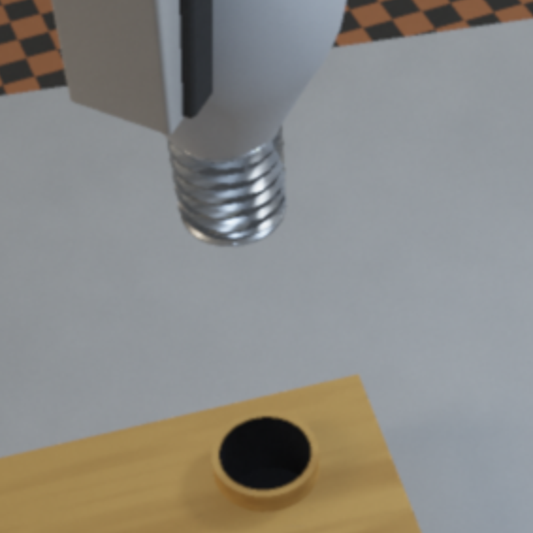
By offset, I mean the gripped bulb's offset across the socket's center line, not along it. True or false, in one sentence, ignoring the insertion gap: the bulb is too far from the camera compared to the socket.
False, it is not too far from the camera.
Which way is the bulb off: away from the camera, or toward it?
toward
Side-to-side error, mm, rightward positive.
-1 mm
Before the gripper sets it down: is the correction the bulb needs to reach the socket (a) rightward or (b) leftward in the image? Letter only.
a
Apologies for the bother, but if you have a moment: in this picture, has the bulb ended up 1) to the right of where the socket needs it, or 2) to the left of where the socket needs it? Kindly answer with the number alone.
2
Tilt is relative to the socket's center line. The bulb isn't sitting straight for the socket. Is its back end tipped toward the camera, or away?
Toward
